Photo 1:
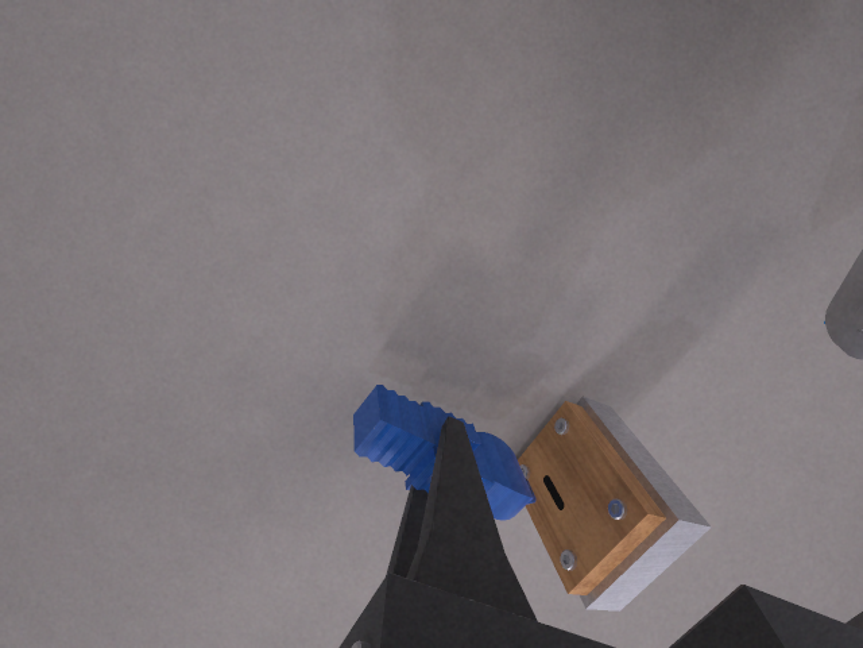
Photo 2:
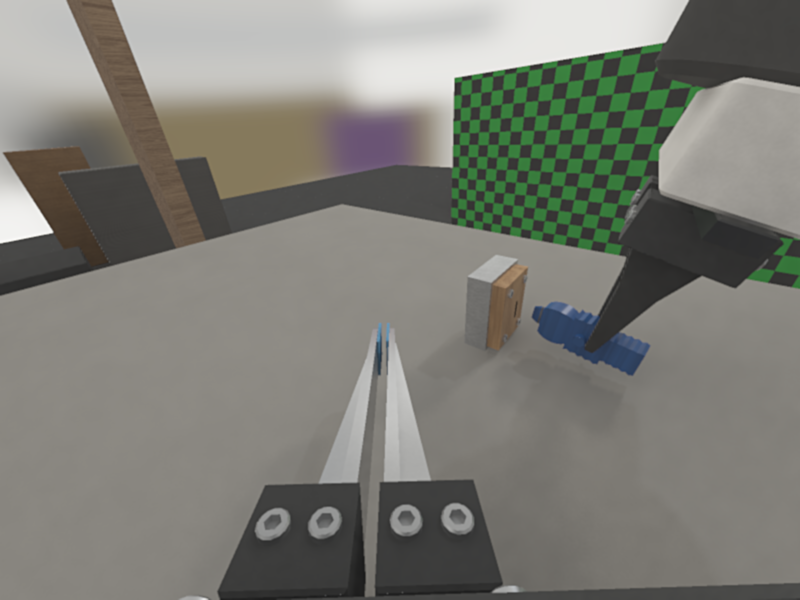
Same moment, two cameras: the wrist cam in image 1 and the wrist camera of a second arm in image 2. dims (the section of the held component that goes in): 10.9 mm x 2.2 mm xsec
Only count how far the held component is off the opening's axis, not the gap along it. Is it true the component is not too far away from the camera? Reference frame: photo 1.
Yes
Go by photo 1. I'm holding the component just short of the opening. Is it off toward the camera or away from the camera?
It's off toward the camera.
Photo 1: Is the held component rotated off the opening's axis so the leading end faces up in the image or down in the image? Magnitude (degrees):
9° down
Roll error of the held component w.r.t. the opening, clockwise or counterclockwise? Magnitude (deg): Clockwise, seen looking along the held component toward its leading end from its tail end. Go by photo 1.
0°
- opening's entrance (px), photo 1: [553, 492]
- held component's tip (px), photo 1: [530, 490]
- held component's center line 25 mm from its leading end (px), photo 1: [459, 458]
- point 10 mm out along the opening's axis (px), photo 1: [527, 486]
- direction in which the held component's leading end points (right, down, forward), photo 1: [0.78, 0.46, 0.41]
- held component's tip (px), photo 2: [533, 311]
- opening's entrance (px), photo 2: [515, 309]
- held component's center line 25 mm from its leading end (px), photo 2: [580, 332]
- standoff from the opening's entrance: 10 mm
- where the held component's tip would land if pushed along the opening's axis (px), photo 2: [516, 306]
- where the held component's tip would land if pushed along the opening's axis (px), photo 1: [555, 496]
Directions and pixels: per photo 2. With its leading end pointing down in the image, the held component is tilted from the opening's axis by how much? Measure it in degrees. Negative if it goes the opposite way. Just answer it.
-9
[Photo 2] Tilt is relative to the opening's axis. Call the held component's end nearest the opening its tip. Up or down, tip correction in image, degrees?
Down 9°
